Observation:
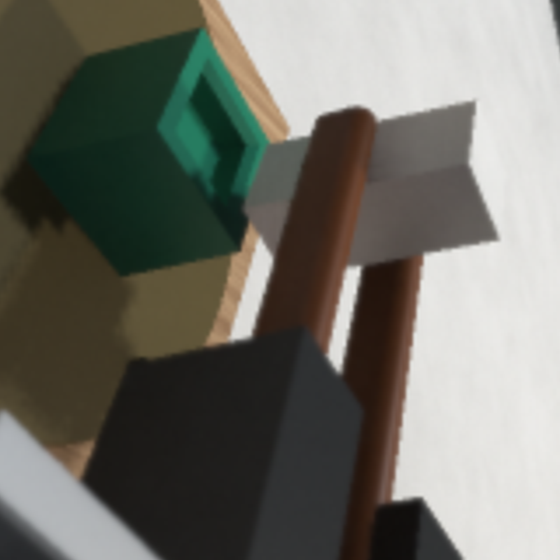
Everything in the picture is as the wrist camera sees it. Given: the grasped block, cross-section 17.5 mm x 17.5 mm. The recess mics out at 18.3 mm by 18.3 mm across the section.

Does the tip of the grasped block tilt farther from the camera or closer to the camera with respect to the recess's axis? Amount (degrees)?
farther, 1°

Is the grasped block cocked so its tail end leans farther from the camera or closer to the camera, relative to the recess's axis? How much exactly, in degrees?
closer, 1°

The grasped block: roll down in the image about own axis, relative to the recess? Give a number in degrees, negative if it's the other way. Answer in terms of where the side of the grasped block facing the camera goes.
-2
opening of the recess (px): [221, 138]
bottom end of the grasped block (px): [276, 211]
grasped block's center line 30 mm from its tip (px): [434, 179]
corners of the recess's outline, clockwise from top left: [209, 68], [254, 143], [233, 208], [183, 132]
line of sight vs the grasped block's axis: 64°
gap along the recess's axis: 7 mm
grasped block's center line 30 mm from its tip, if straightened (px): [434, 177]
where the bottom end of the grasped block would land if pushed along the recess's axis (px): [238, 219]
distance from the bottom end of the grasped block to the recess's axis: 15 mm
